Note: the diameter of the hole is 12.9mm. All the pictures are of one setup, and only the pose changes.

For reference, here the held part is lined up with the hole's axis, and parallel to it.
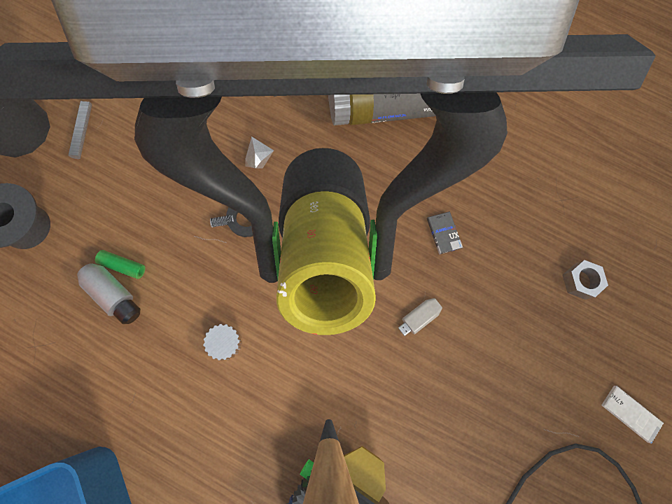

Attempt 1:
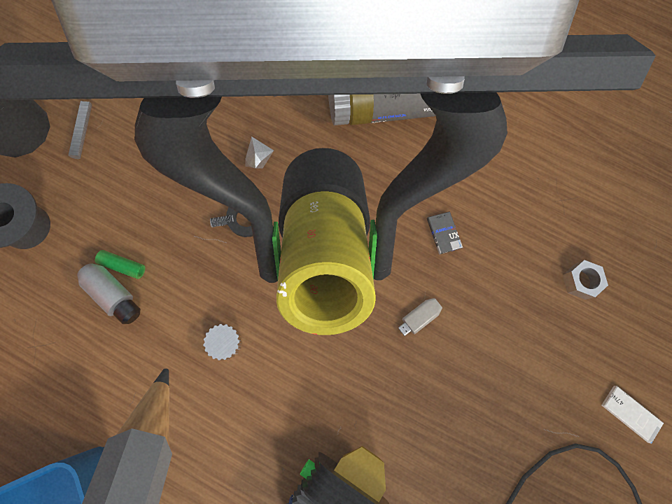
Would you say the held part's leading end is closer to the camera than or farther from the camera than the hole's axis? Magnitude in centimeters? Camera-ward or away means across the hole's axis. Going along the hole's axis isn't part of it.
farther, 1.18 cm
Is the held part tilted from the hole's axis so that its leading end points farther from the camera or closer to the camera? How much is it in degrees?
0°
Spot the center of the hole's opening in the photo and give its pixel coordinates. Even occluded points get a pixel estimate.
(326,302)
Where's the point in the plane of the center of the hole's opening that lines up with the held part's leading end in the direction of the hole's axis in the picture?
(181,323)

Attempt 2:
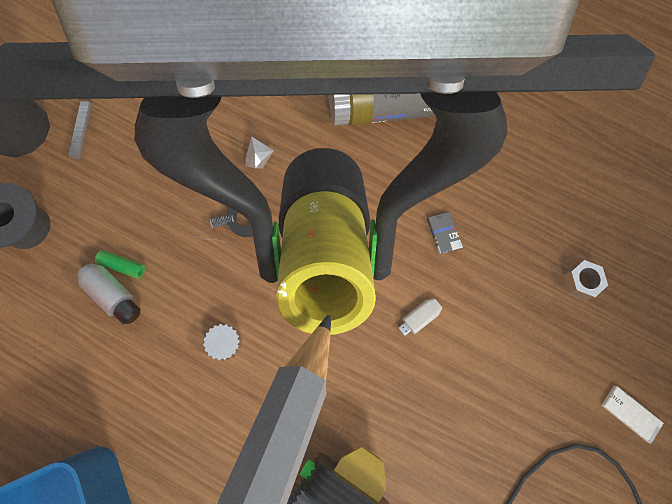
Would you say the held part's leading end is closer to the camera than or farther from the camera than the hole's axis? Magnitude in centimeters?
farther, 0.37 cm
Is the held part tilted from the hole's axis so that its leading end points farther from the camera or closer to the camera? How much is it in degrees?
closer, 9°
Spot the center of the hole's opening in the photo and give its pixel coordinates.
(326,302)
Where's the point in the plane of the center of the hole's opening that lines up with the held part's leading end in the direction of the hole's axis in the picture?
(329,315)

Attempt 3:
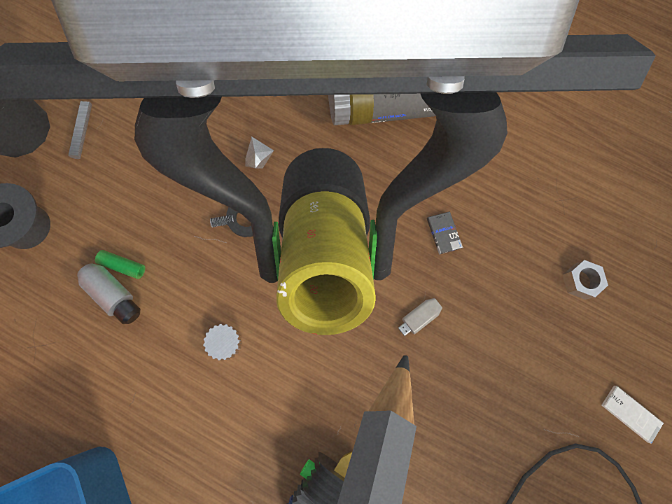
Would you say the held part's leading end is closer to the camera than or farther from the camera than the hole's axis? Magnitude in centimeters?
farther, 0.78 cm
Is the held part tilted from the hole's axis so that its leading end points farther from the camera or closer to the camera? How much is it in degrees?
closer, 1°
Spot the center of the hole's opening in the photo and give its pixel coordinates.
(326,302)
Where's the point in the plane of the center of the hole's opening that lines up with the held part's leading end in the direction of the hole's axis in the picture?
(398,321)

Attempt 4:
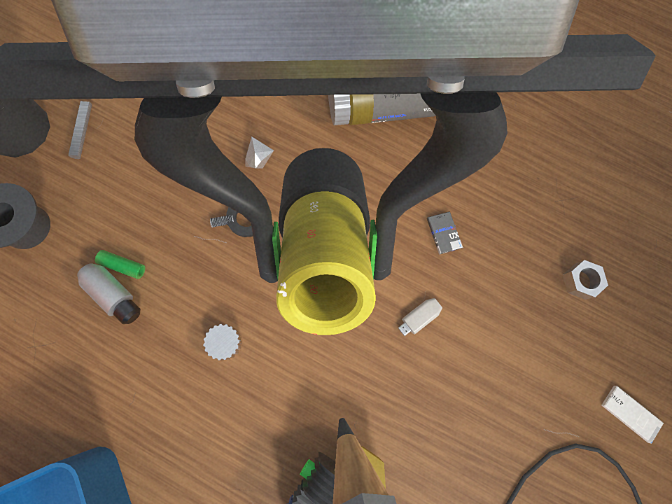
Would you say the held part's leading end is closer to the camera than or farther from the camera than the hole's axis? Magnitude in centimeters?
farther, 0.42 cm
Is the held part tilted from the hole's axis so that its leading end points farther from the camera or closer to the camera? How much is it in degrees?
farther, 3°
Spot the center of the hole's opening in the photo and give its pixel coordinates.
(326,302)
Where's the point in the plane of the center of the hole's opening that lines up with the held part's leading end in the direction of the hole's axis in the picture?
(336,316)
